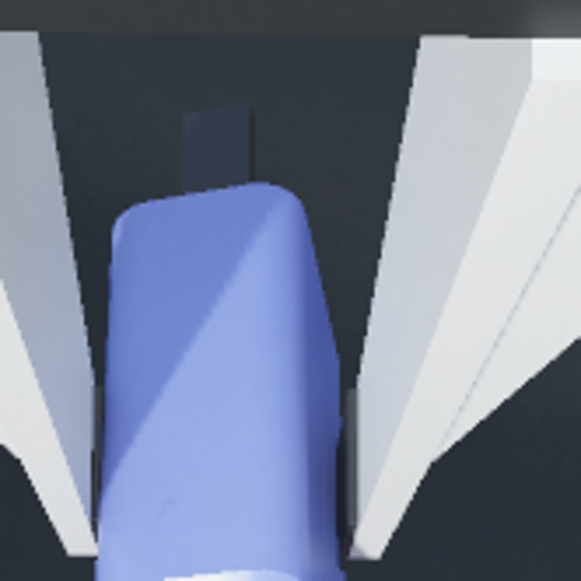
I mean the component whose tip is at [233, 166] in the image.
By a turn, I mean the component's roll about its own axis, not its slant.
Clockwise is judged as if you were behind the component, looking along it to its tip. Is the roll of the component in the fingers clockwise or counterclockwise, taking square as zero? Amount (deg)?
13.0° counterclockwise
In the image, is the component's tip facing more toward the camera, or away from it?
Away
